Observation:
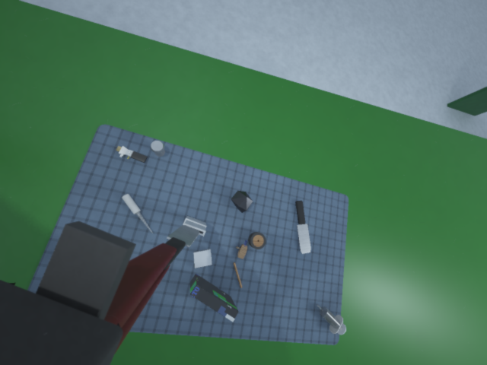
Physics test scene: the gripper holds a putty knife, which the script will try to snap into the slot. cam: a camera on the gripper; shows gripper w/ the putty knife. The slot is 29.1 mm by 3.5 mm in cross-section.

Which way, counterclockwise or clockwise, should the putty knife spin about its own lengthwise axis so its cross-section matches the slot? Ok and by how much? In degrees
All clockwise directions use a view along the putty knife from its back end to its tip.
0°
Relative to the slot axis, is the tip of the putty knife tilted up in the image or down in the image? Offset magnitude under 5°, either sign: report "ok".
ok
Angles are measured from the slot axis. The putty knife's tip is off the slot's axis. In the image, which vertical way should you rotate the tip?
Down
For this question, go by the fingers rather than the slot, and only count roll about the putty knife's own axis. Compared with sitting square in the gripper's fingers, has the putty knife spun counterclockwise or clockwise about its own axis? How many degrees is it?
0°
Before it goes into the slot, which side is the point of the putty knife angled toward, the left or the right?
It's angled toward the right.
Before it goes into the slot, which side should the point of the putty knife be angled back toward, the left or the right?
It should be angled back toward the left.
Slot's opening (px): (194, 229)
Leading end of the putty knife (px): (192, 228)
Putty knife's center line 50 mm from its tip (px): (182, 238)
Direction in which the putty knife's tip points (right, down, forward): [-0.03, -0.01, 1.00]
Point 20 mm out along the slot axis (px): (193, 232)
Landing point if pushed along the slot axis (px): (192, 227)
